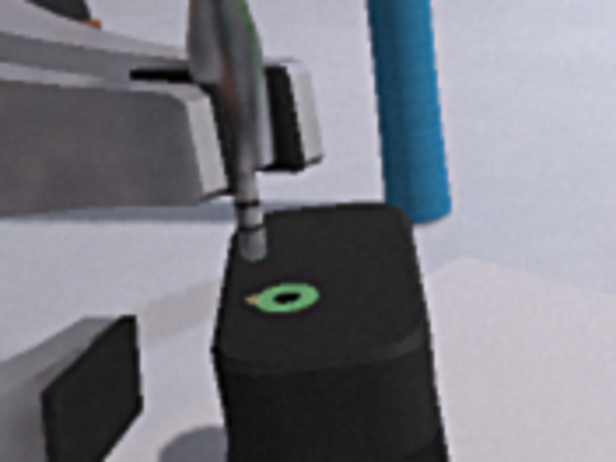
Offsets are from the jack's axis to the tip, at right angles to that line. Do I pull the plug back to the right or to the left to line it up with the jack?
right
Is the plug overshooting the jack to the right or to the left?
left
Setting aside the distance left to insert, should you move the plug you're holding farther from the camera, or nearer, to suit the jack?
Farther
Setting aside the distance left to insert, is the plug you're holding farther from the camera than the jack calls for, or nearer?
Nearer
